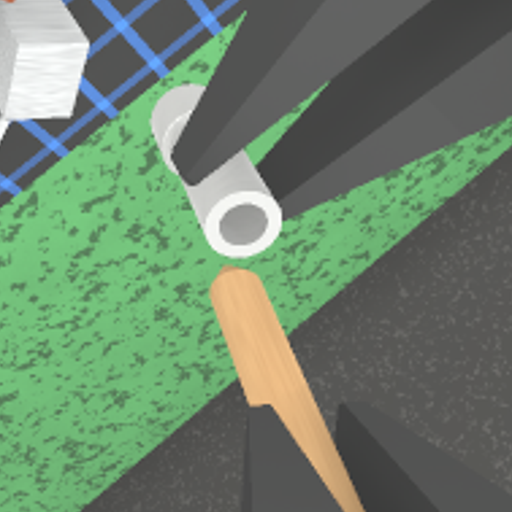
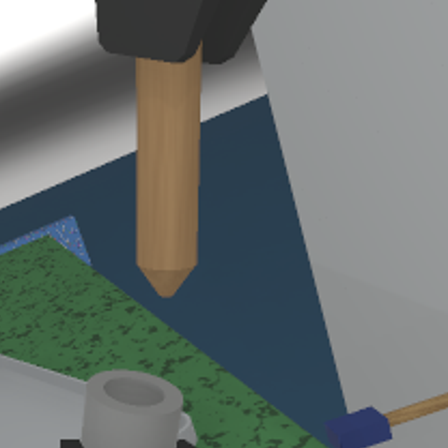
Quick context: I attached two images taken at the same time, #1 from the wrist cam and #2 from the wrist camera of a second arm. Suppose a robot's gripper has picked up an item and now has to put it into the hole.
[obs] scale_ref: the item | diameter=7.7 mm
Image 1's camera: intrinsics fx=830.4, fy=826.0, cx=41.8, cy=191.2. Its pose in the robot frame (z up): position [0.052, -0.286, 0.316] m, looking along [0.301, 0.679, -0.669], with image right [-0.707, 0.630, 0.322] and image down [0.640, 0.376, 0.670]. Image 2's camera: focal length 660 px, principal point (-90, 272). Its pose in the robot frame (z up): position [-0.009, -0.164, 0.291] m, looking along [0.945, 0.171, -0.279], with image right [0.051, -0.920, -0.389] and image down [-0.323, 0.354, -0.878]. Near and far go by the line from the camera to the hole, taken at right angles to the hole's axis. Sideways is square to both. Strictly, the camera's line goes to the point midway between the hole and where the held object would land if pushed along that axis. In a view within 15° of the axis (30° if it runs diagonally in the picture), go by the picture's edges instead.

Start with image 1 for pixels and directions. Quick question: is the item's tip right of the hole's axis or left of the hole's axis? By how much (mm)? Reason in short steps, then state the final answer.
Leading end at (227, 269), hole at (243, 225)
Gap along the axis ≈ 12.8 mm
Pushed straight in, it lands at (207, 226)
Its miss has a component of 32.7 px left
Scale that way ≈ 6.2 px/mm
Offset = 32.7 / 6.2 = 5.3 mm
So: 5.3 mm left
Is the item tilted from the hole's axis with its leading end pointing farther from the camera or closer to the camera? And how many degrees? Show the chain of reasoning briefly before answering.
If it were straight, the item would be seen about 37° from end-on
It's seen about 43° from end-on
Its rear end leans 43 - 37 = 6° farther from the camera, so its leading end points closer to the camera
So: 6° closer
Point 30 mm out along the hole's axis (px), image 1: (303, 339)
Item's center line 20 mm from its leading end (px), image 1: (266, 367)
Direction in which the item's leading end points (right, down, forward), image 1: [-0.08, -0.56, 0.82]
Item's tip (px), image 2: (165, 294)
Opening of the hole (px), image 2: (133, 391)
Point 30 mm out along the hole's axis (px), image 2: (160, 176)
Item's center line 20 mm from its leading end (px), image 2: (167, 148)
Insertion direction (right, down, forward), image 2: [0.00, 0.95, 0.32]
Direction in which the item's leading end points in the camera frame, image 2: [0.09, 0.96, 0.26]
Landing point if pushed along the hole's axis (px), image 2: (154, 377)
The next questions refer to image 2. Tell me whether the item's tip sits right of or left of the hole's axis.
Right
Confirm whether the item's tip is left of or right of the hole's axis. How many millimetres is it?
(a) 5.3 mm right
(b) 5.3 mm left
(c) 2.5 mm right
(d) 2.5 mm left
c
